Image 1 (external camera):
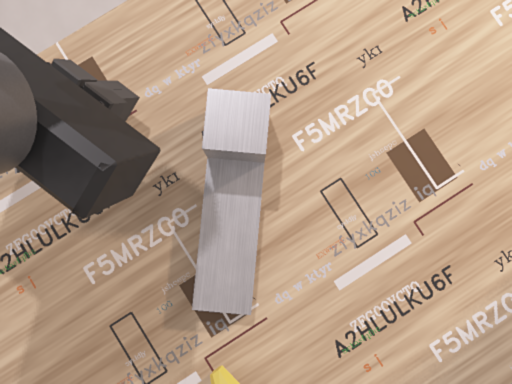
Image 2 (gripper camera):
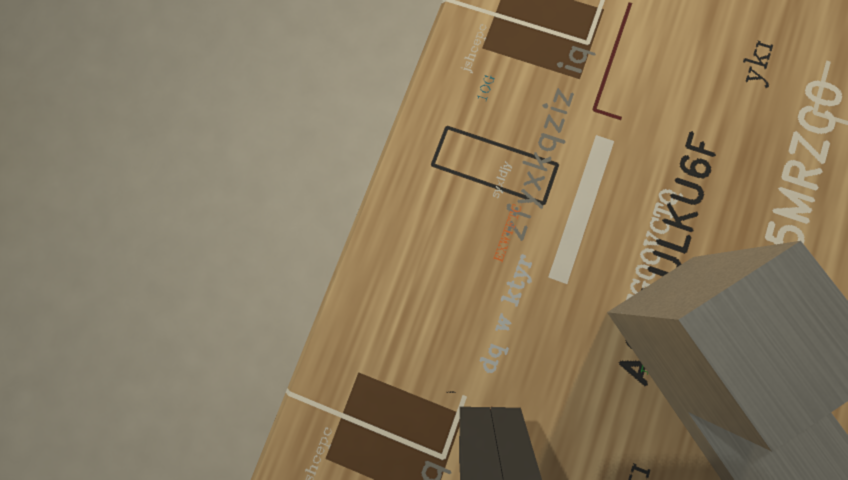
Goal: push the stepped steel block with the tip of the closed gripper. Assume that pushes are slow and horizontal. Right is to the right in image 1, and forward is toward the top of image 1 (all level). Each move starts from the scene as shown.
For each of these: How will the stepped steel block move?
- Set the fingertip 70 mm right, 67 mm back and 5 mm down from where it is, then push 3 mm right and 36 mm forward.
It slides along with almost no turn.
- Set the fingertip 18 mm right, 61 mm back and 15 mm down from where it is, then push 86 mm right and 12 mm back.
It slides, and turns counterclockwise by about 55° (seen from above).
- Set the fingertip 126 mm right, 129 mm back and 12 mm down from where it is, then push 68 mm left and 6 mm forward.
It slides, and turns clockwise by about 20° (seen from above).
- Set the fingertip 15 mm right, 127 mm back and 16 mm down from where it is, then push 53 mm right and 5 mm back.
It slides, and turns counterclockwise by about 20° (seen from above).
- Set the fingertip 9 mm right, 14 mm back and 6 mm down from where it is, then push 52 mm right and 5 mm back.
It slides, and turns clockwise by about 10° (seen from above).
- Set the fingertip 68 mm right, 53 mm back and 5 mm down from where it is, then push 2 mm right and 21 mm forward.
It slides along with almost no turn.
